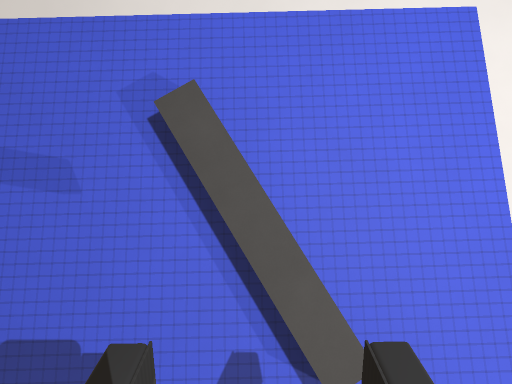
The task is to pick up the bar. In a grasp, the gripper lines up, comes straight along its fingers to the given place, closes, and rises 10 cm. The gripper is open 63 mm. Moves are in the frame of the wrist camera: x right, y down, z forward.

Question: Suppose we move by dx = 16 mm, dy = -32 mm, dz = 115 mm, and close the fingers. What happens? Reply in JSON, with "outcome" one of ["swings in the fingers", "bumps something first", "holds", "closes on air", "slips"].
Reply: {"outcome": "bumps something first"}

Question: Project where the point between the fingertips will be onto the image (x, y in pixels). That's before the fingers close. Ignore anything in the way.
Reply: (282, 225)

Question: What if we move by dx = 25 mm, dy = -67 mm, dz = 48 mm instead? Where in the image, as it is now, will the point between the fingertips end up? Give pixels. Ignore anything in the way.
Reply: (313, 160)

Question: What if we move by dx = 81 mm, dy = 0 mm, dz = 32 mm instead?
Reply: (462, 326)

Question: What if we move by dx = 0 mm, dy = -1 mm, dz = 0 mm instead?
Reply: (259, 363)

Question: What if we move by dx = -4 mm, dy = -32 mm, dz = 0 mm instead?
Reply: (246, 262)

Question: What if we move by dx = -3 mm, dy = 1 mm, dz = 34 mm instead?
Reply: (251, 326)

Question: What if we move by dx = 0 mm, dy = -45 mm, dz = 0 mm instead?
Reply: (258, 218)
